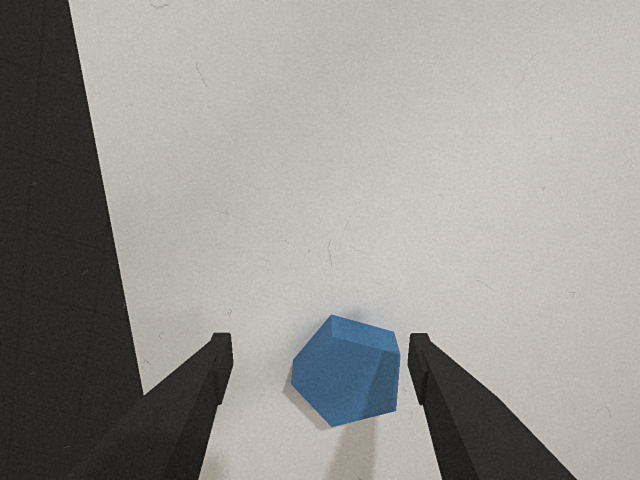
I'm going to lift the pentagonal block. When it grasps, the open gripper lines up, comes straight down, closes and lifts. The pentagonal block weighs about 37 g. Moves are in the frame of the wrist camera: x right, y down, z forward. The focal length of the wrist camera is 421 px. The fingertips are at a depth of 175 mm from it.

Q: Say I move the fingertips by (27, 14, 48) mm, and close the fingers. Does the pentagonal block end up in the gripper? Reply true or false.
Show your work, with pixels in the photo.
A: Open fingertips: (302, 351) and (440, 351)
Their height above the table: 3 mm
Way in: a finger hits the pentagonal block at (299, 385).
Answer: false
